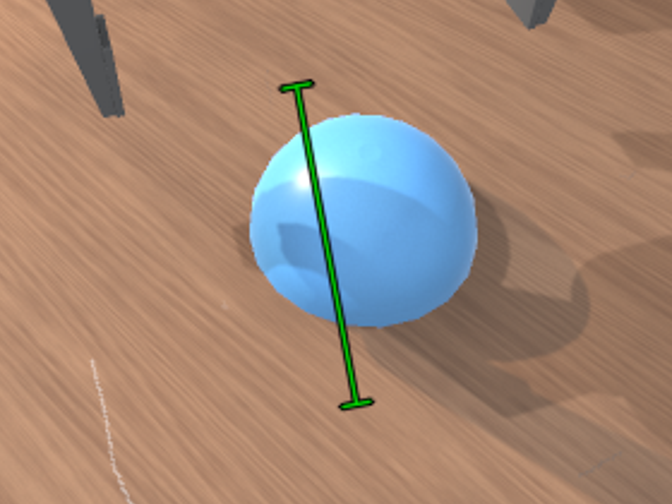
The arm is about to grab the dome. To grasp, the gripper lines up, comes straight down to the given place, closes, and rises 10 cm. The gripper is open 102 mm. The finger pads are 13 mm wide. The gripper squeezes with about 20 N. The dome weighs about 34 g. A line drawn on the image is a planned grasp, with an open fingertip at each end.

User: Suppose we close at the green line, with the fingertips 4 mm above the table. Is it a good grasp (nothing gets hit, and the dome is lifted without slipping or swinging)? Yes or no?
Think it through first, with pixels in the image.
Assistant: Open fingertips: (296, 86) and (356, 404)
Way in: clear.
The fingers overlap it by 25 mm from their tips.
Width at the pads: 57 mm
Once gripped, the pads press on it about 15° from head-on.
Weight: about 34 g
Center of mass: (364, 200), 11 mm horizontally from the middle of where it's gripped
The pads can hold that.
Answer: Yes
